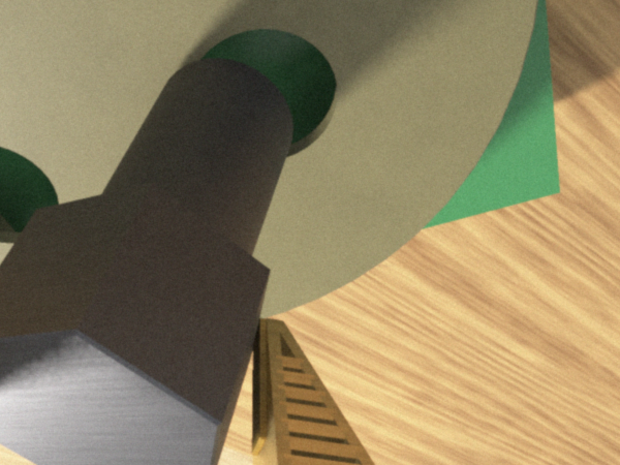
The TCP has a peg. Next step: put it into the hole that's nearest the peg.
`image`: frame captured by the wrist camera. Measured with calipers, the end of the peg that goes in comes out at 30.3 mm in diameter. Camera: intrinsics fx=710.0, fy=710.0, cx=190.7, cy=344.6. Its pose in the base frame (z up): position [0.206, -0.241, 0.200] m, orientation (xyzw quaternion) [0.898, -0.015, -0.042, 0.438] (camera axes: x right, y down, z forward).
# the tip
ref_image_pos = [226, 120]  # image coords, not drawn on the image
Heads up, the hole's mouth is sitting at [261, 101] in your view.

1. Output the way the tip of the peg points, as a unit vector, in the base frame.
[0.22, -0.03, -0.97]

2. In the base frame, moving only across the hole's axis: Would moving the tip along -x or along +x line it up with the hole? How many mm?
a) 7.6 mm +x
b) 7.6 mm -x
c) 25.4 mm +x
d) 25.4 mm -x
a

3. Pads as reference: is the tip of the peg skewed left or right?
Right

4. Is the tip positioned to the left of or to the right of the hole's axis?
Left

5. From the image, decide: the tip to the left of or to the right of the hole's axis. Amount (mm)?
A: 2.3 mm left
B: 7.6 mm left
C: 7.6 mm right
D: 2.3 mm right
B

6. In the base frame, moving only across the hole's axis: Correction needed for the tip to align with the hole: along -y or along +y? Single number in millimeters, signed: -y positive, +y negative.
-1.5

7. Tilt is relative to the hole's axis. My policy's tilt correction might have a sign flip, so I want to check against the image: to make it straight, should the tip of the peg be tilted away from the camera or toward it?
The tip should be tilted toward the camera.

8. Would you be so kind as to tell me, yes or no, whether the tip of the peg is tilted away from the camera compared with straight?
Yes

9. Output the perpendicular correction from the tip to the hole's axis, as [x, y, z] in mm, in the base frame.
[7.6, 1.5, 0.0]

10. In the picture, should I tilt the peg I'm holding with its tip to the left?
Yes

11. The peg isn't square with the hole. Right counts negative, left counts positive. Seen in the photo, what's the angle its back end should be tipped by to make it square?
-12.9°

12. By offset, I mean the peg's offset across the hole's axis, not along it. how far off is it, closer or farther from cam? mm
farther, 1.8 mm

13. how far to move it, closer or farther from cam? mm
closer, 1.8 mm
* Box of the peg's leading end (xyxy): [168, 62, 286, 170]
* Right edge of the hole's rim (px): [336, 101]
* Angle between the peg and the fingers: 13.1 deg
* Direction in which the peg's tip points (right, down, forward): [0.28, -0.75, 0.60]
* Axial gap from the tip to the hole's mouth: 4.6 mm
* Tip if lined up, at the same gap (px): [261, 113]
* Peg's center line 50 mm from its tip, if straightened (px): [217, 288]
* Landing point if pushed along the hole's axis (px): [226, 107]
